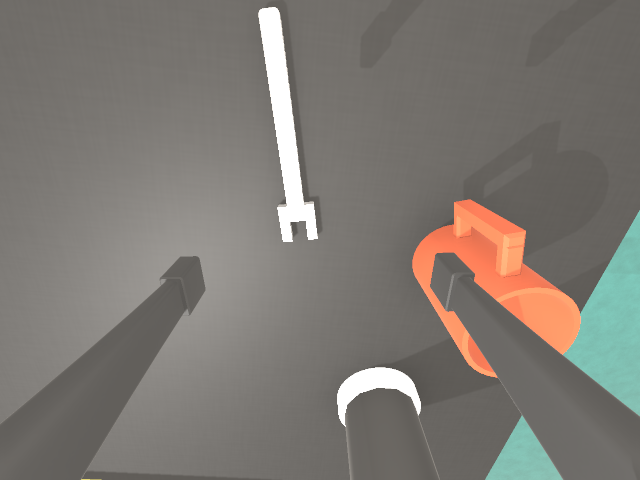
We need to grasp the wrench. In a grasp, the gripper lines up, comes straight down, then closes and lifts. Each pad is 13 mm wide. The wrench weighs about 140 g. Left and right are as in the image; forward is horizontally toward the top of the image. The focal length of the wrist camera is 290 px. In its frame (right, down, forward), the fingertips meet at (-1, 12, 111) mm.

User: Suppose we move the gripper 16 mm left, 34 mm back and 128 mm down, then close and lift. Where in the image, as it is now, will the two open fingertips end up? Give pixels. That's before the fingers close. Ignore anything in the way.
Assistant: (245, 230) and (350, 229)

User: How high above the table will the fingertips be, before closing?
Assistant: 5 mm

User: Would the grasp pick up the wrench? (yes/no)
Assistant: yes

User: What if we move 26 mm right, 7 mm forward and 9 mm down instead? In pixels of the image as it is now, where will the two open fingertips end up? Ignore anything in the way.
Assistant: (272, 247) and (490, 244)

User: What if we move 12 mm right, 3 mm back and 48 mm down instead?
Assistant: (257, 232) and (420, 230)

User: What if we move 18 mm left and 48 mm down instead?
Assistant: (200, 228) and (365, 226)

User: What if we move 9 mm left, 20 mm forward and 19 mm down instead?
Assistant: (190, 209) and (401, 206)

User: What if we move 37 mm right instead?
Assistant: (299, 273) and (527, 269)

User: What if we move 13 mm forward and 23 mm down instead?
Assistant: (215, 221) and (416, 218)

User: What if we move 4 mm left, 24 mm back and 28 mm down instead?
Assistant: (222, 286) and (396, 283)

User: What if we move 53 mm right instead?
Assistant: (340, 272) and (567, 269)
